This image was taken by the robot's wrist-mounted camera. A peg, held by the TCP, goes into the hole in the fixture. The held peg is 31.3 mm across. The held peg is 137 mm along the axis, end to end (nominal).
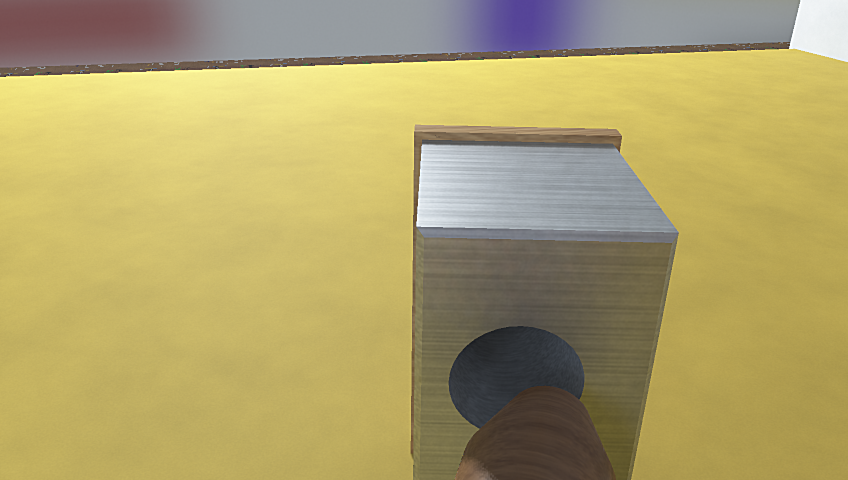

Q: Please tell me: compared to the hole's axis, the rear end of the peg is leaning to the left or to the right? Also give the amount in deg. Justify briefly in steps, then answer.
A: Tip at (549, 419)
10 mm back along its center line: (543, 449)
If it were straight, that would be at (555, 450)
The difference has a component of 12.2 px to the left
At about 4.71 px/mm, that's 12.2 / 4.71 = 2.6 mm
Its rear end leans asin(2.6 / 10) = 15° that way, so its tip points to the right
=> 15 degrees left
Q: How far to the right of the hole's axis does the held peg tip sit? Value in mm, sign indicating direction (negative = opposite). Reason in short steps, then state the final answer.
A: Tip at (549, 419), hole at (516, 383)
Gap along the axis ≈ 10.6 mm
Pushed straight in, it lands at (542, 390)
Its miss has a component of 24.6 px to the right
Scale that way ≈ 4.19 px/mm
Offset = 24.6 / 4.19 = 5.9 mm
=> +5.9
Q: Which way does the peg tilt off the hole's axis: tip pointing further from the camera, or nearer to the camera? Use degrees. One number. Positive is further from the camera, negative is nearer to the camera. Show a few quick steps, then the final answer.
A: Tip at (549, 419)
10 mm back along its center line: (543, 449)
If it were straight, that would be at (555, 450)
The difference has a component of 2.4 px nearer to the camera
At about 3.59 px/mm, that's 2.4 / 3.59 = 0.7 mm
Its rear end leans asin(0.7 / 10) = 4° that way, so its tip points further from the camera
=> +4
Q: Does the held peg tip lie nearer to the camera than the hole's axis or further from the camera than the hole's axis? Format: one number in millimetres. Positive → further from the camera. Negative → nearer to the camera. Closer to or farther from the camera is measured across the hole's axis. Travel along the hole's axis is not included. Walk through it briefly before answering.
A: Tip at (549, 419), hole at (516, 383)
Gap along the axis ≈ 10.6 mm
Pushed straight in, it lands at (542, 390)
Its miss has a component of 11.1 px further from the camera
Scale that way ≈ 3.37 px/mm
Offset = 11.1 / 3.37 = 3.3 mm
=> +3.3
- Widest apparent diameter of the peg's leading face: 84 px
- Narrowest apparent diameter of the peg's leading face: 64 px
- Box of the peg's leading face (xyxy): [508, 385, 590, 452]
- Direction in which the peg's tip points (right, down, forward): [0.28, -0.41, 0.87]
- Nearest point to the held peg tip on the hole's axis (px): (521, 412)
